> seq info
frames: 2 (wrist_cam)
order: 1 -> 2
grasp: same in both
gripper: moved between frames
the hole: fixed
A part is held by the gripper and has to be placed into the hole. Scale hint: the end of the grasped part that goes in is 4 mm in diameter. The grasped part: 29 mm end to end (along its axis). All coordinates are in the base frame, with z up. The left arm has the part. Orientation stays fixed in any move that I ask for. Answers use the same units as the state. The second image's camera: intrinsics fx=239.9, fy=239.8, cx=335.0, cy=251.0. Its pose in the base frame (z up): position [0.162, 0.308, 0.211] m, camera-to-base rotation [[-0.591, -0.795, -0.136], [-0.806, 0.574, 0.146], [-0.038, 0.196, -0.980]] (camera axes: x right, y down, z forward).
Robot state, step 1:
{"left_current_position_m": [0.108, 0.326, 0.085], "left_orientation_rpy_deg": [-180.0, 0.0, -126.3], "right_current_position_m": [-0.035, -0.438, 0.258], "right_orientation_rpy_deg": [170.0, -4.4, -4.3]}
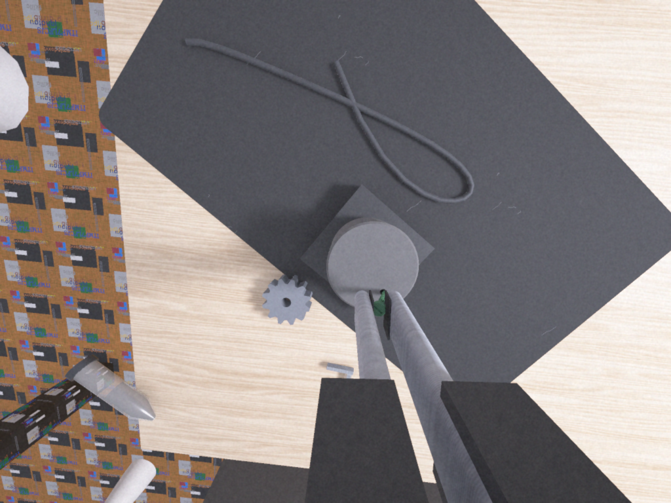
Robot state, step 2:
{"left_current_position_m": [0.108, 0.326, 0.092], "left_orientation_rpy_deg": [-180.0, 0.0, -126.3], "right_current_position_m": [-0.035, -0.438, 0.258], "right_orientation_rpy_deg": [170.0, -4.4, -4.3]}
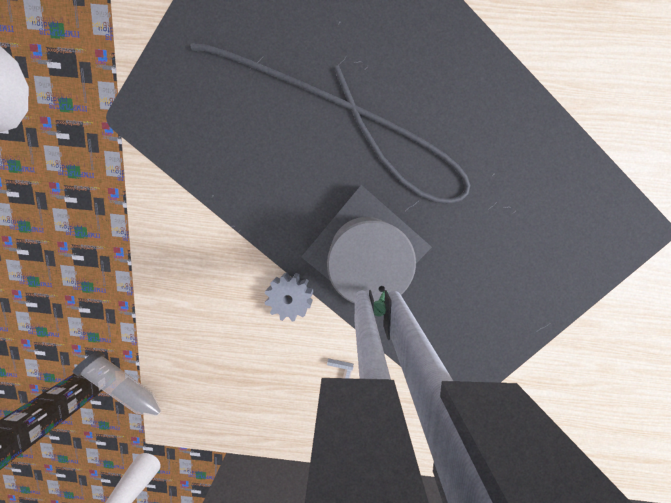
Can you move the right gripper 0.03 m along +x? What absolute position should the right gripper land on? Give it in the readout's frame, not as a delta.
[-0.005, -0.438, 0.258]
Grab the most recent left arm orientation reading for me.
[-180.0, 0.0, -126.3]
